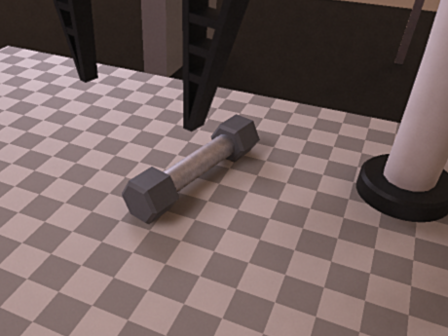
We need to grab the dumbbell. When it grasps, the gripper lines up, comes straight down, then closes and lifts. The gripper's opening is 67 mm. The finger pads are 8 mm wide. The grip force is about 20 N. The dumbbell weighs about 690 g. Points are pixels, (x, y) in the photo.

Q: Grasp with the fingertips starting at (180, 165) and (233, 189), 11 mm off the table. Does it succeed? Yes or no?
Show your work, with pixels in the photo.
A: Way in: clear.
The fingers overlap it by 21 mm from their tips.
Width at the pads: 23 mm
Once gripped, the pads press on it head-on.
Weight: about 690 g
Center of mass: (196, 164), 2 mm horizontally from the middle of where it's gripped
The pads can hold that.
Answer: Yes
